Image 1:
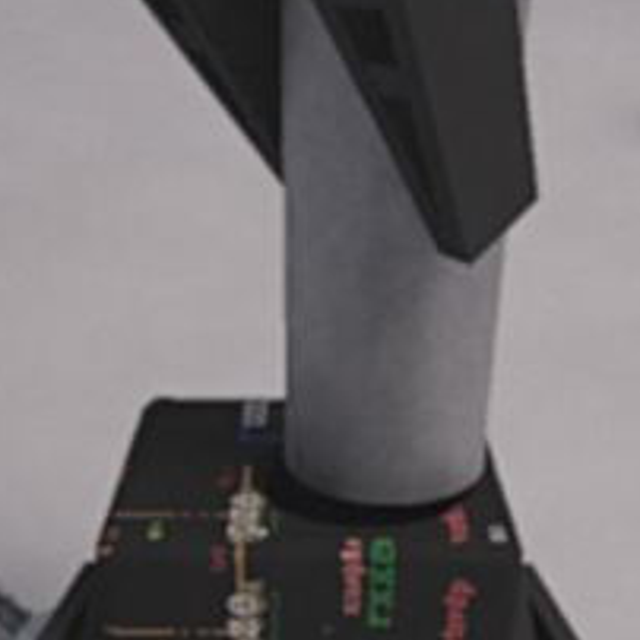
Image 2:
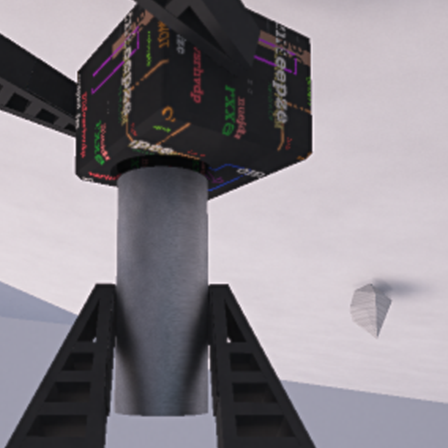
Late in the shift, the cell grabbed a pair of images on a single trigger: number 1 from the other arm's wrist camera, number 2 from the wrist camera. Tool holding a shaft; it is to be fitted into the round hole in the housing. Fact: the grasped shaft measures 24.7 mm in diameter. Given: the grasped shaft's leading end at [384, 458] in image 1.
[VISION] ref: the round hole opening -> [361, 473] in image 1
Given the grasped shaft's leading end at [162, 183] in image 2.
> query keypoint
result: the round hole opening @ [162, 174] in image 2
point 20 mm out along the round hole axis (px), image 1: [367, 314]
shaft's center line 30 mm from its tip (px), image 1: [395, 208]
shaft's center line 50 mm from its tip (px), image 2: [161, 366]
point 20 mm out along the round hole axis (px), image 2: [162, 247]
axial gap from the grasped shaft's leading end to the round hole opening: 1.2 mm
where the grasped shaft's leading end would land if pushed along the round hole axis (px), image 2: [162, 178]
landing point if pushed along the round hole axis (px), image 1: [383, 467]

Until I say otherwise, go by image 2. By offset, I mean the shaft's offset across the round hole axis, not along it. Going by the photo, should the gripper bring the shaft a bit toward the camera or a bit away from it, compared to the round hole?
A bit toward the camera, 3.4 mm.

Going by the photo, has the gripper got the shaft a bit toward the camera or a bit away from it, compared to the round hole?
A bit away from the camera, 3.4 mm.
